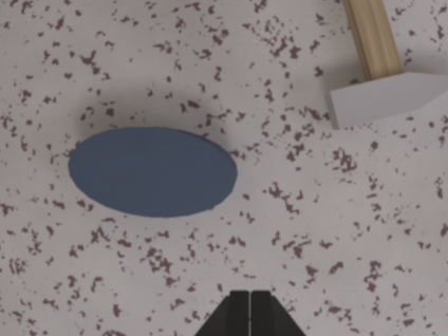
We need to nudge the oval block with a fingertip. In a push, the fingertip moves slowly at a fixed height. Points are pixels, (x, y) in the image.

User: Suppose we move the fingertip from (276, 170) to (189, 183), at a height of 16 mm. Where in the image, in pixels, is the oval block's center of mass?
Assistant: (155, 169)

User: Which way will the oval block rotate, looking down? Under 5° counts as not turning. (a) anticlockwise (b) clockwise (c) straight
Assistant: b
